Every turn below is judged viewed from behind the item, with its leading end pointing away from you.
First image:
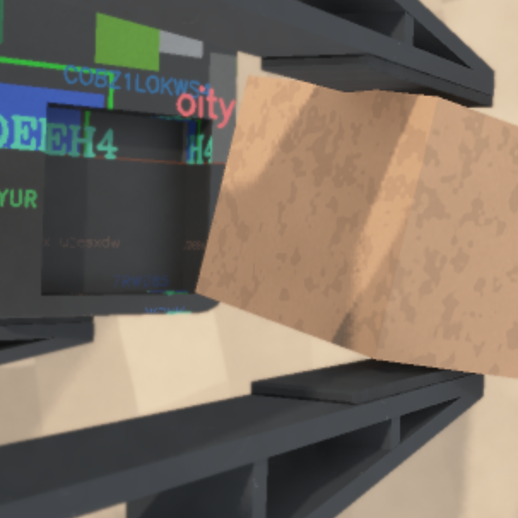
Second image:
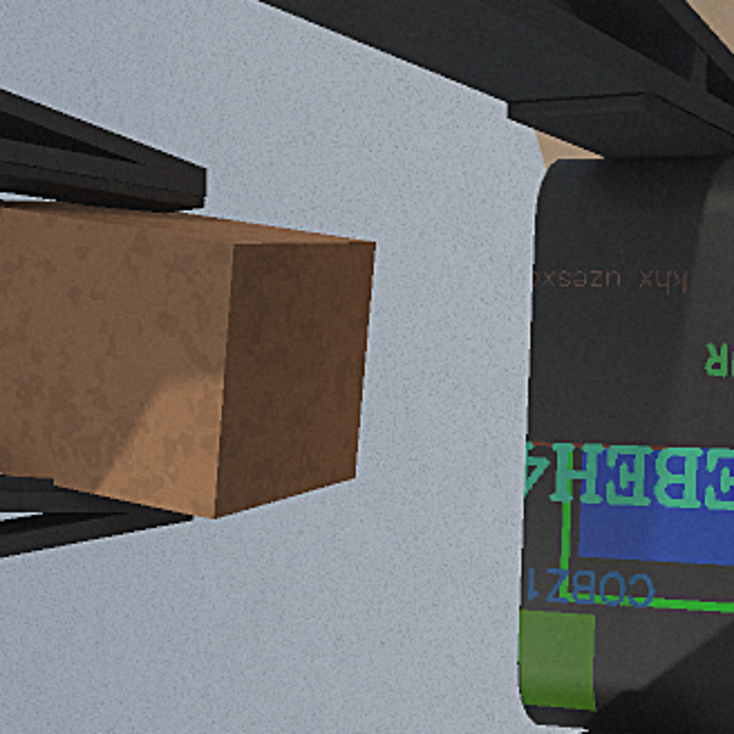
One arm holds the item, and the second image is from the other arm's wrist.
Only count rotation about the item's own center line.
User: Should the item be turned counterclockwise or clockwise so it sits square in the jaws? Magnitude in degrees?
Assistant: Counterclockwise, 9°

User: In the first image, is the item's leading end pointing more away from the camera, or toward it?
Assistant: Away

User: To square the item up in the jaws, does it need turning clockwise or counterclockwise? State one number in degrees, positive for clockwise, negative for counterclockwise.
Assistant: -9
